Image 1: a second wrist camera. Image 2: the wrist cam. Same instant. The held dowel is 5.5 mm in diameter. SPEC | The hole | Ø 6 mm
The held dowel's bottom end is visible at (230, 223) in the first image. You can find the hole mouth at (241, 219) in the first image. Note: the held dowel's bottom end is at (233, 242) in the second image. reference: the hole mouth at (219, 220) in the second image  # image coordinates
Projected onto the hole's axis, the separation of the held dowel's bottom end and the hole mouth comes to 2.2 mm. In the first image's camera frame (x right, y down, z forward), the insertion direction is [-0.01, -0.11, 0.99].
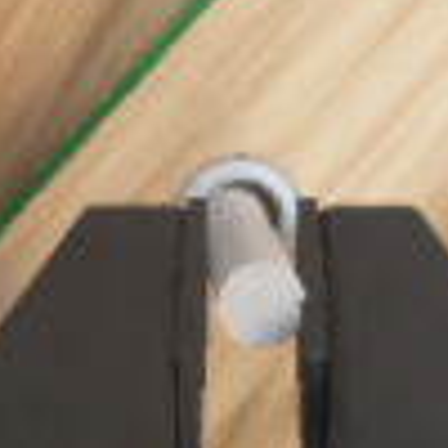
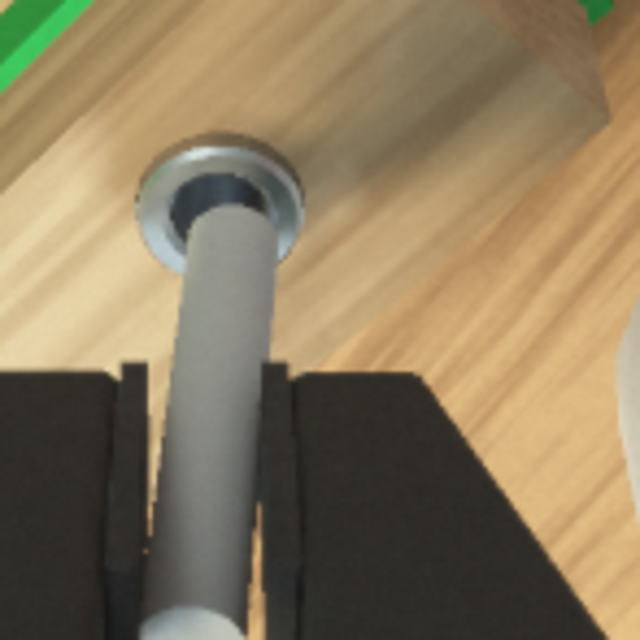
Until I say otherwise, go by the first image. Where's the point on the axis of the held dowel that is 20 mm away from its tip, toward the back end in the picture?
(246, 266)
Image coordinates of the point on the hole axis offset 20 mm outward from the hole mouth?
(239, 262)
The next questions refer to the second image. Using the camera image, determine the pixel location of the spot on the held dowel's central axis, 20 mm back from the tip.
(210, 457)
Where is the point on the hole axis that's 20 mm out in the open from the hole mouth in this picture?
(220, 429)
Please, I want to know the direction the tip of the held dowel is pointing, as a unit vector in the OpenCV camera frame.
[0.06, -0.59, 0.80]
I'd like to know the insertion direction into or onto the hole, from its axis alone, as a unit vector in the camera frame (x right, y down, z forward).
[0.00, -0.59, 0.81]
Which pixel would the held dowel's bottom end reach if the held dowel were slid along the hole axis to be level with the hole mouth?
(233, 221)
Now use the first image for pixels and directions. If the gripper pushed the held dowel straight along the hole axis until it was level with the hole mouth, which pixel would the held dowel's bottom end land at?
(231, 218)
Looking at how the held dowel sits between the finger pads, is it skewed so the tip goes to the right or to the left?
left
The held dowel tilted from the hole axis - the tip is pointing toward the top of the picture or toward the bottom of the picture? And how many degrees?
0°
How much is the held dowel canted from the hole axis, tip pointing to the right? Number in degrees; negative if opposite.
-4
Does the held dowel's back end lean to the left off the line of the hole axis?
no
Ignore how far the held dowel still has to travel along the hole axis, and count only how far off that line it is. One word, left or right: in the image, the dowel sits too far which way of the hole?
left
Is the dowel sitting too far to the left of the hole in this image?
Yes
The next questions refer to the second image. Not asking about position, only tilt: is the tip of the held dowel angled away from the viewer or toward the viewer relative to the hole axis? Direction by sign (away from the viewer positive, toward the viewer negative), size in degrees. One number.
0
